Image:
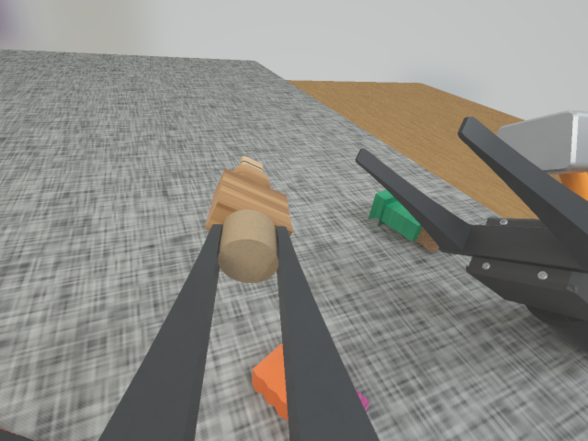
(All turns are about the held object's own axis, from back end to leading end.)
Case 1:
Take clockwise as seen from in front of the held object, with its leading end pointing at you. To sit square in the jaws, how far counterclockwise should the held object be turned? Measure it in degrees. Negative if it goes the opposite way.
-23.1
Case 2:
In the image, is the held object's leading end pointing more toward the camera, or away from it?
Away
